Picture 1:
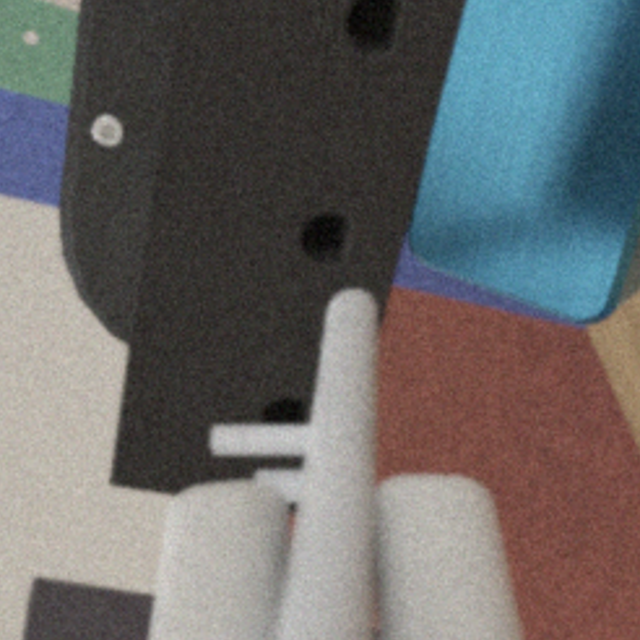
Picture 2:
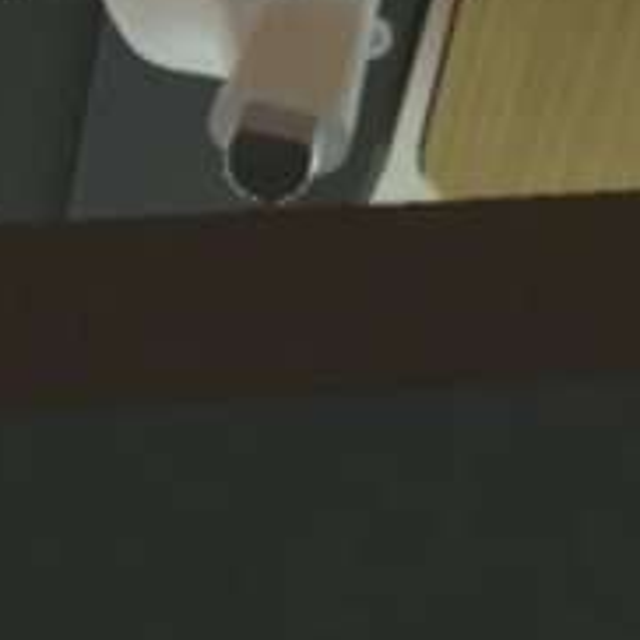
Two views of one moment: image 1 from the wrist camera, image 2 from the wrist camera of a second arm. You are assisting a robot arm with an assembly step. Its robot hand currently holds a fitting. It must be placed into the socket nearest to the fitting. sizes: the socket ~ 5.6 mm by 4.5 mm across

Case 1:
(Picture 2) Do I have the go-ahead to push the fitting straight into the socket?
Not yet. Tilt the fitting's tail end 10° left and 8° toward the camera, pivoting on its tip. Twist it 13° clockwise, as seen from its tail end. Move the fitting 3.7 mm left. Then guide it straight in.
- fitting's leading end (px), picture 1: (355, 318)
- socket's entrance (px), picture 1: (329, 240)
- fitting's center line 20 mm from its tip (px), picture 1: (348, 400)
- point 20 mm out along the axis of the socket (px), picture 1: (334, 340)
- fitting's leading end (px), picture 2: (269, 159)
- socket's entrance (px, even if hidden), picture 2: (241, 371)
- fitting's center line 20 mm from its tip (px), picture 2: (298, 78)
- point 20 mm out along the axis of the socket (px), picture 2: (206, 194)
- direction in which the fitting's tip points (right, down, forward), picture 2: [-0.13, 0.45, -0.88]
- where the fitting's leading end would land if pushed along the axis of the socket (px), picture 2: (324, 344)
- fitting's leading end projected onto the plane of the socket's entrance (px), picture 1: (346, 210)
